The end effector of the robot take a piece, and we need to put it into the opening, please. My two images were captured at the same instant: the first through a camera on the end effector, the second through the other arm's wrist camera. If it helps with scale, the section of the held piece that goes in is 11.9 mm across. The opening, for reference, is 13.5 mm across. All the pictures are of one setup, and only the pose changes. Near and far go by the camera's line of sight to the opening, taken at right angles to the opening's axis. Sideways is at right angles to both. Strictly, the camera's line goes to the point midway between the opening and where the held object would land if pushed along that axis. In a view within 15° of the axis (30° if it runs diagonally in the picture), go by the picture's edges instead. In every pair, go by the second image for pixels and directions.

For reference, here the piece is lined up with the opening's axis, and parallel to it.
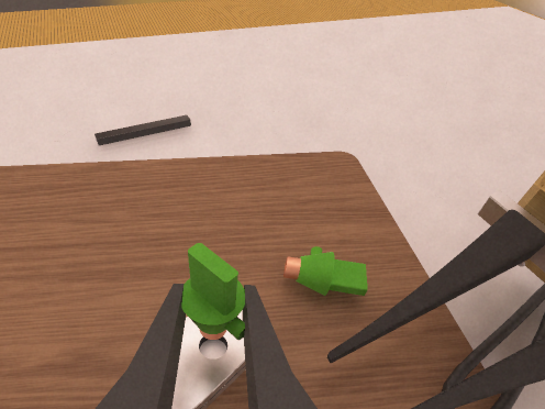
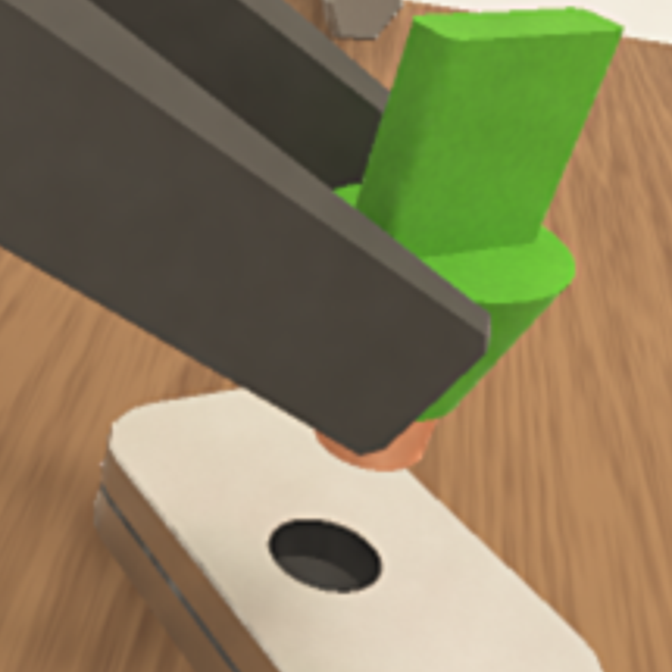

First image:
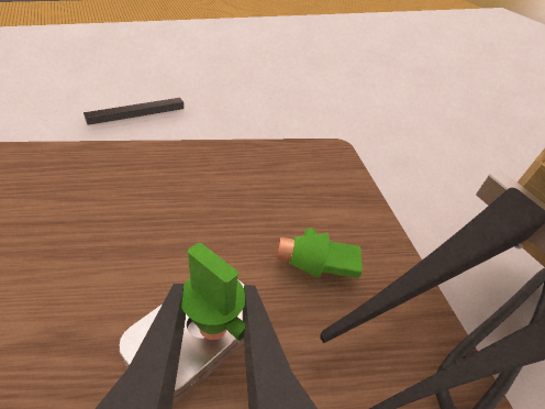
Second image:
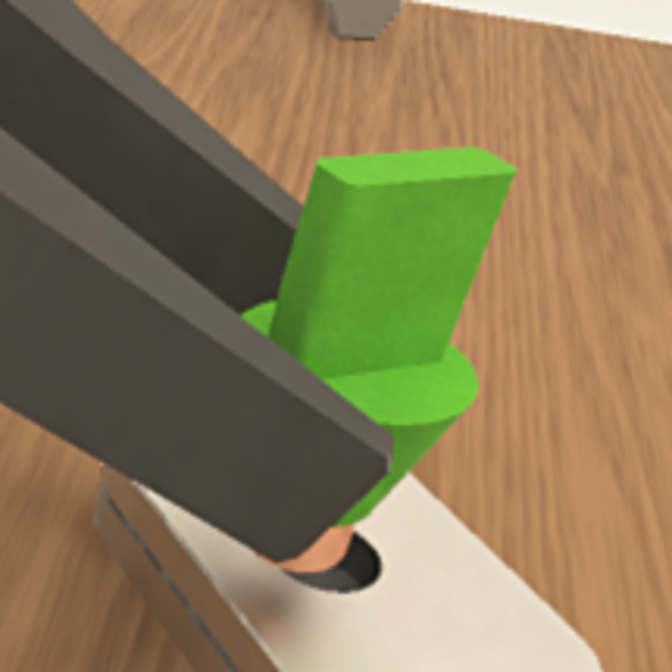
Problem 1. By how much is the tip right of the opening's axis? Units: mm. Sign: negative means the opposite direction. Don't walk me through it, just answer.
-4.1

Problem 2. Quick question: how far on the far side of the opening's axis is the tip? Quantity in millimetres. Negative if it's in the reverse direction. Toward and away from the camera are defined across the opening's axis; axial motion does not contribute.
-5.1

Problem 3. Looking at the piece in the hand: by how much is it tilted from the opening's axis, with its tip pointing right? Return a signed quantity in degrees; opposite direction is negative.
0
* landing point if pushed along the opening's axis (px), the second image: [281, 568]
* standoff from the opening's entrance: 4.3 mm

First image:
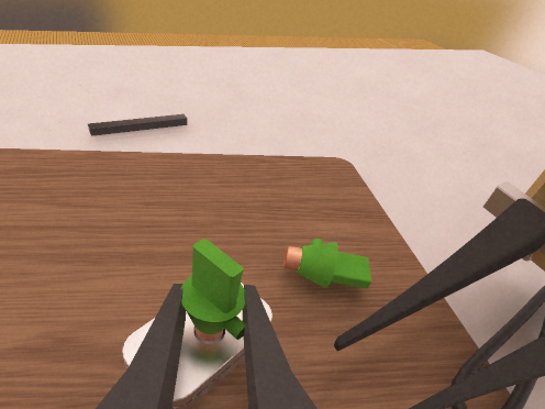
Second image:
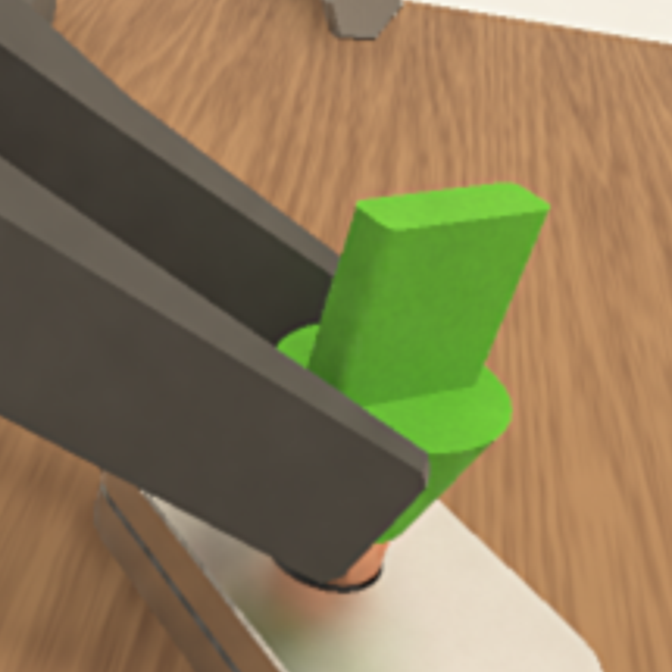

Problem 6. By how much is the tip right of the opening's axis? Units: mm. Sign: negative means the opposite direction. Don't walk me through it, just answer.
0.3

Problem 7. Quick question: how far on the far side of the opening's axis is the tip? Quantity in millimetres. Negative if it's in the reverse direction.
0.2

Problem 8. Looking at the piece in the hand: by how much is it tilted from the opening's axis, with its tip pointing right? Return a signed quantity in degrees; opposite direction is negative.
0
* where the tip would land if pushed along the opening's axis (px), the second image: [328, 554]
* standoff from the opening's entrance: 0.2 mm

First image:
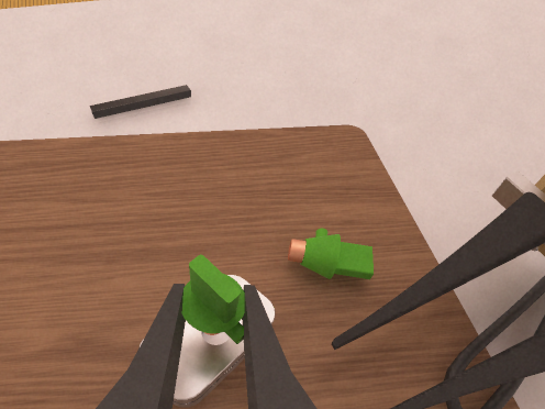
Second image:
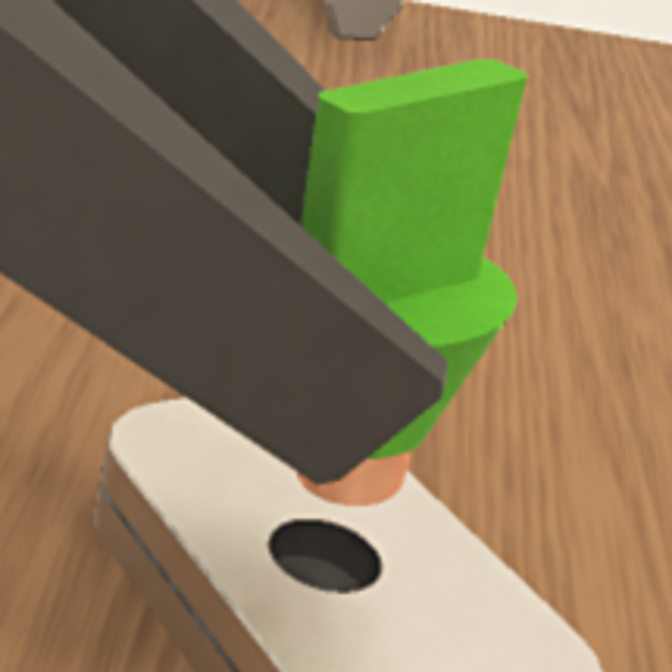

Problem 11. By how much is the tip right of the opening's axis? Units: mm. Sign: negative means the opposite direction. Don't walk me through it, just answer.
-0.5

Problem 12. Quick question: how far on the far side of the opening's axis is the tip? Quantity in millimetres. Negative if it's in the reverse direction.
1.7

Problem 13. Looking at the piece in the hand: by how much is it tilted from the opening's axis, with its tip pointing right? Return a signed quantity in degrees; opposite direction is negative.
7
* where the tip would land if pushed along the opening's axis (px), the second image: [323, 544]
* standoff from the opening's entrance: 10.2 mm

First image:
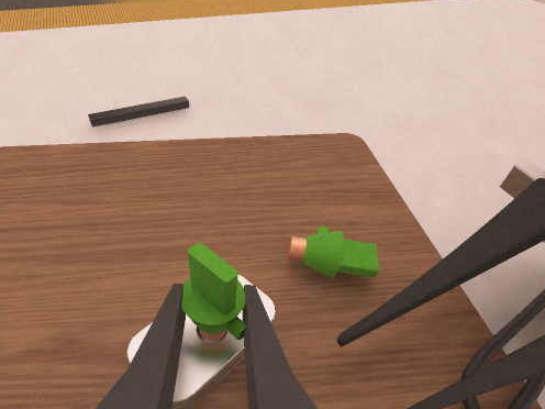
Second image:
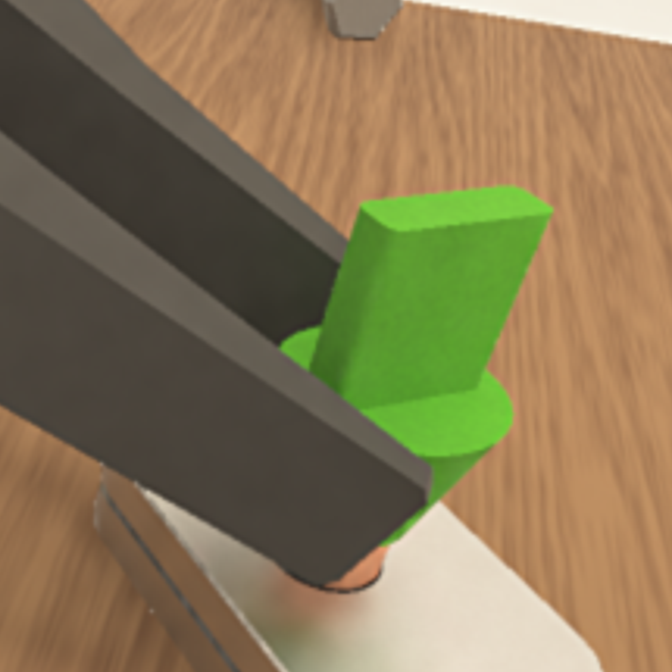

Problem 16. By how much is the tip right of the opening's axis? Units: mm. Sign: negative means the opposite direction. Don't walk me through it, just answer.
0.4

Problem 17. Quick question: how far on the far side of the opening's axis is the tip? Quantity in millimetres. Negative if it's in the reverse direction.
-0.4

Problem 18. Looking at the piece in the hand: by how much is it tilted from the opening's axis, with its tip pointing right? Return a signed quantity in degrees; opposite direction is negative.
0
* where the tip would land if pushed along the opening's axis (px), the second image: [327, 557]
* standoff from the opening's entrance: 0.2 mm

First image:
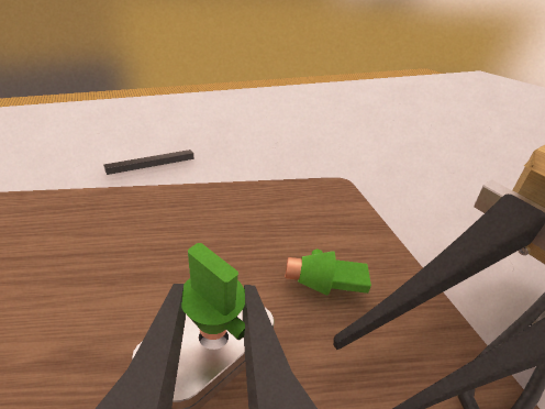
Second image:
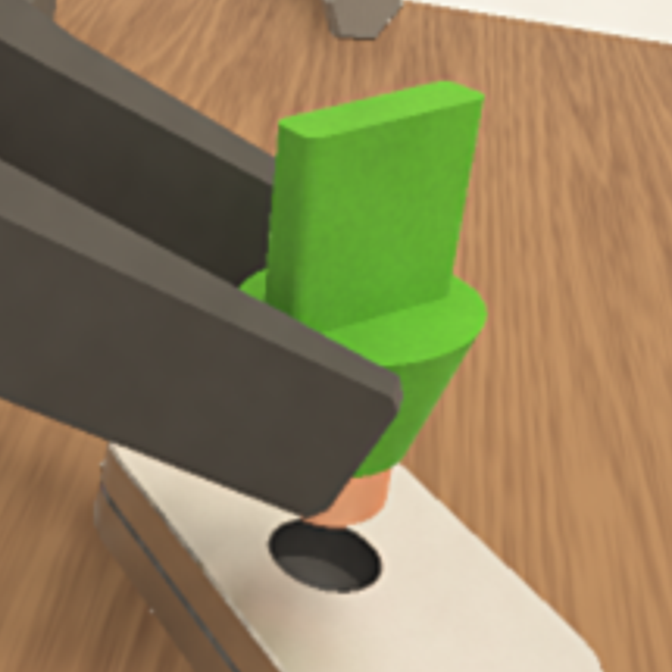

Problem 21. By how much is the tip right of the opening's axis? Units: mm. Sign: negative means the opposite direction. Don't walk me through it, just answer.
-1.5

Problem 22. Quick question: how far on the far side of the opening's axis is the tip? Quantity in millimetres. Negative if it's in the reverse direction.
0.0

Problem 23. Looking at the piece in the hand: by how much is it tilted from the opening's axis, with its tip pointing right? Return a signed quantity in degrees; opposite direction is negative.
10
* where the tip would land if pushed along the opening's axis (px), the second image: [312, 550]
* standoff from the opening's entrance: 8.0 mm
